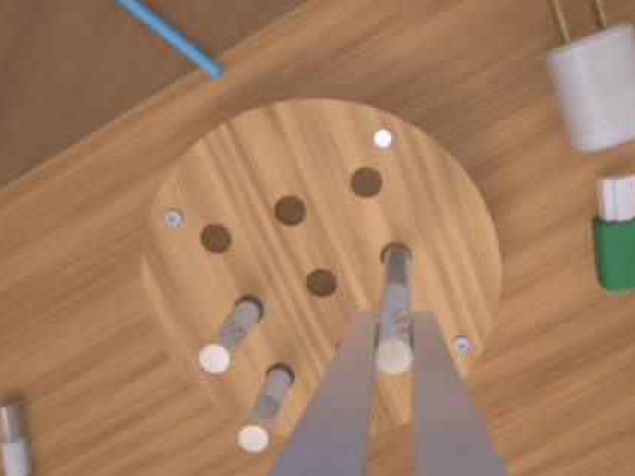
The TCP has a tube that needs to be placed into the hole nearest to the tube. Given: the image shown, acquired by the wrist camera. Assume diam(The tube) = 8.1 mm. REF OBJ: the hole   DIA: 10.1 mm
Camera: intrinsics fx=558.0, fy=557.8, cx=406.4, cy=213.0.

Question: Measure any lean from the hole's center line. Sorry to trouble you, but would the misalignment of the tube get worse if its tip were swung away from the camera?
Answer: No
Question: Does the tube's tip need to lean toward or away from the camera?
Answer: It needs to lean away from the camera.
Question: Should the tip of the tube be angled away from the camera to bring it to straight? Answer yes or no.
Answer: yes
